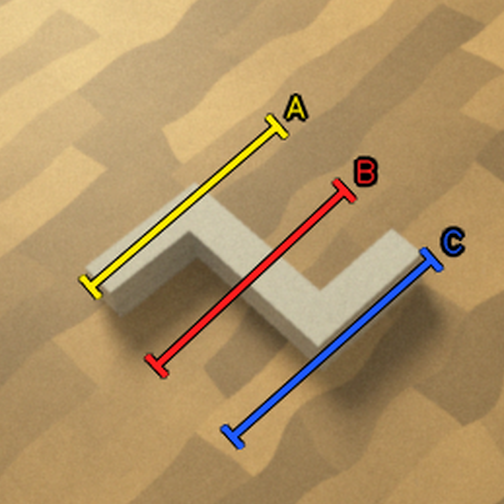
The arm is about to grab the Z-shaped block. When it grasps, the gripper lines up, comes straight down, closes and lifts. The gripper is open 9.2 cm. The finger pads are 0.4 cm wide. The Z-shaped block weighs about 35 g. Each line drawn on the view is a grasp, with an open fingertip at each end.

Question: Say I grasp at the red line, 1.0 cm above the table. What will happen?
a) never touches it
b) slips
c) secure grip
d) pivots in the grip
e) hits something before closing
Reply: c
